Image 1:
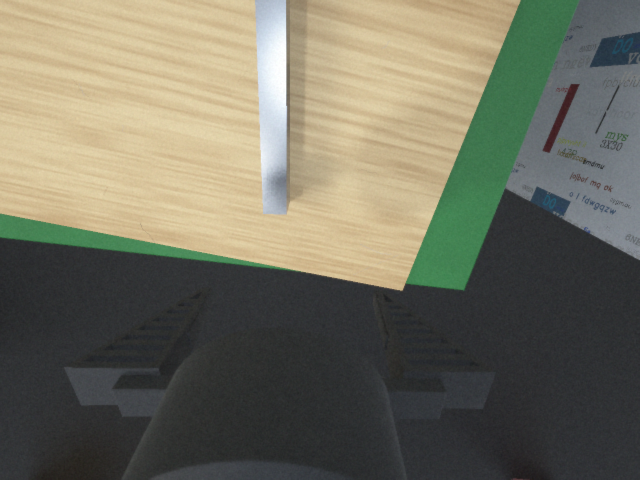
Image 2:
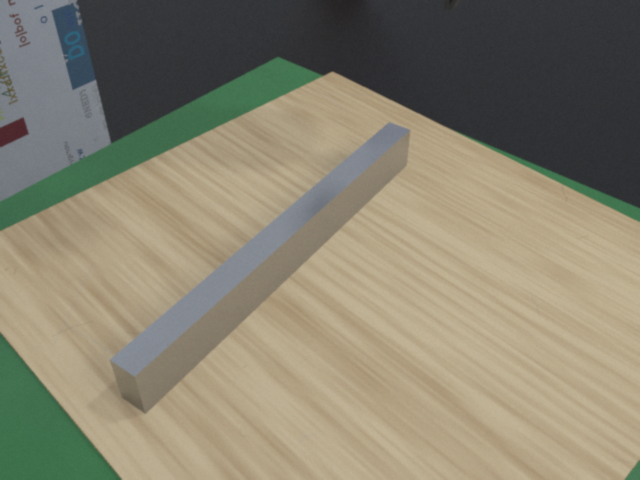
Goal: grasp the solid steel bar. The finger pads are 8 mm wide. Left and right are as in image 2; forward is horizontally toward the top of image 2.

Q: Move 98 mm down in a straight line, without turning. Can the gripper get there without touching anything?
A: Yes
